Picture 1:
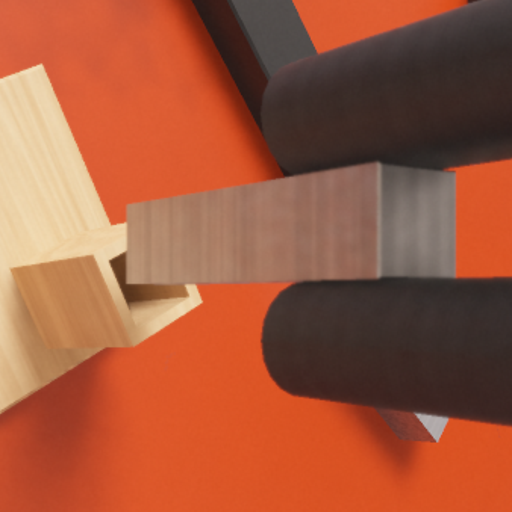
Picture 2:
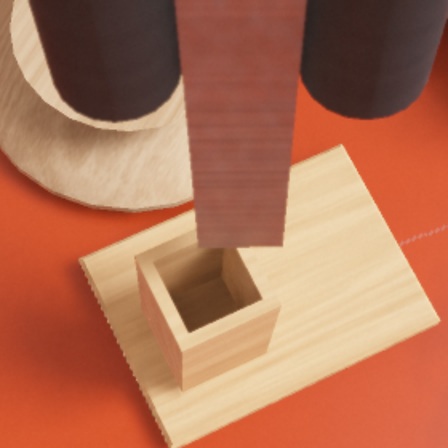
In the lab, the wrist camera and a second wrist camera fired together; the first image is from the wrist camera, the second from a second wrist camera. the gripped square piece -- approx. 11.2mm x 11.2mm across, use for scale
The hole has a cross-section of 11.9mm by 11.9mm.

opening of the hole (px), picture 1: [150, 279]
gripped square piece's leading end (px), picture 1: [159, 245]
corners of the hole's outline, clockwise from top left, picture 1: [108, 260], [162, 230], [190, 296], [137, 329]
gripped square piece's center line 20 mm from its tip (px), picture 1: [243, 238]
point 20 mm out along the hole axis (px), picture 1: [235, 269]
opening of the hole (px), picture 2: [207, 280]
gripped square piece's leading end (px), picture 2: [239, 210]
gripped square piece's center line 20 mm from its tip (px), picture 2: [239, 125]
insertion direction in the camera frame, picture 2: [-0.06, 0.23, 0.97]
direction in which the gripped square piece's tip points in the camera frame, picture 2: [0.00, 0.32, 0.95]
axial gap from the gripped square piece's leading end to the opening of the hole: 10.7 mm
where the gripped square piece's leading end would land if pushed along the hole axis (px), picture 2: [235, 240]
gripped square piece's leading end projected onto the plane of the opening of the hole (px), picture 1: [117, 252]

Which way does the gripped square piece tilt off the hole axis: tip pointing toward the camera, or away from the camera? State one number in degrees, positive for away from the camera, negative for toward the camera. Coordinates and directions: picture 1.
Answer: 6

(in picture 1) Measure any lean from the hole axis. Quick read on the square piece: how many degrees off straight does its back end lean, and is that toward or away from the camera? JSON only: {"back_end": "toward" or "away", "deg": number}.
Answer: {"back_end": "toward", "deg": 6}

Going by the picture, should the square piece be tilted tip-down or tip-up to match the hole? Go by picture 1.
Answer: tip-down

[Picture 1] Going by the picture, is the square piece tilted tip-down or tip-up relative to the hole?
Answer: tip-up

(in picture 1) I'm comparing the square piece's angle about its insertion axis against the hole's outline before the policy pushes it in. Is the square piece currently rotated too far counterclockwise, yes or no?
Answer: No.

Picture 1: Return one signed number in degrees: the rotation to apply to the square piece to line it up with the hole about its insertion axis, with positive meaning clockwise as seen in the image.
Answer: -26

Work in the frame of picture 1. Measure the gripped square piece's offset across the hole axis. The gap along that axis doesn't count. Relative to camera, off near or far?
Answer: Near

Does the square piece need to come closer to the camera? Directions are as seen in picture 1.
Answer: No.

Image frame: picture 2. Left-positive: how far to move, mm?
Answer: 3.4 mm

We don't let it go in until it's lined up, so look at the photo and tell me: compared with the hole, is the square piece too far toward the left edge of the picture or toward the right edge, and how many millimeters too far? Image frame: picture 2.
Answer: Toward the right edge, 3.4 mm
